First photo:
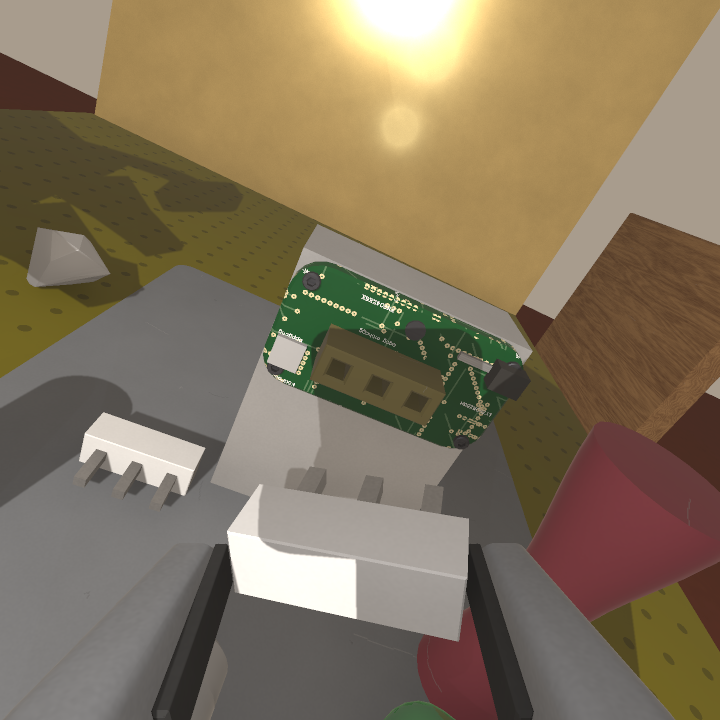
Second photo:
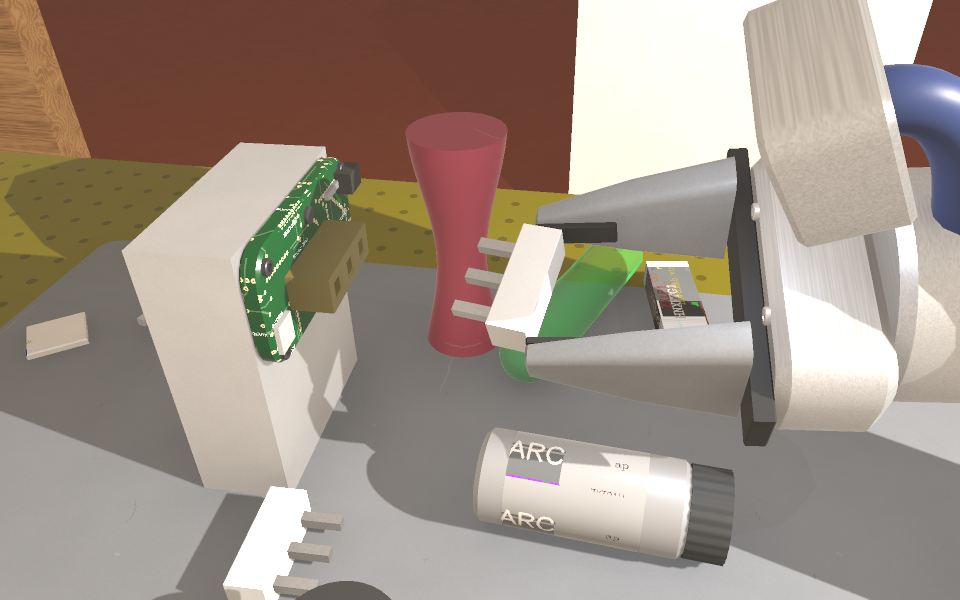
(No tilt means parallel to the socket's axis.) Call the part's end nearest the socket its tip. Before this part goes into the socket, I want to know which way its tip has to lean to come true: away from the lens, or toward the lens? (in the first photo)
Toward the lens

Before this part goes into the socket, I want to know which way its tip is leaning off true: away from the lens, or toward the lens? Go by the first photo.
Away from the lens

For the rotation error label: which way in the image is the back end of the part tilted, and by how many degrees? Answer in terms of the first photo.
Left, 11.0°

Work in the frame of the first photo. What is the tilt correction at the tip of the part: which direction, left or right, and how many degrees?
Left, 11.0°

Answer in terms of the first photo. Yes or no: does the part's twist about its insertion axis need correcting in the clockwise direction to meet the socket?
Yes
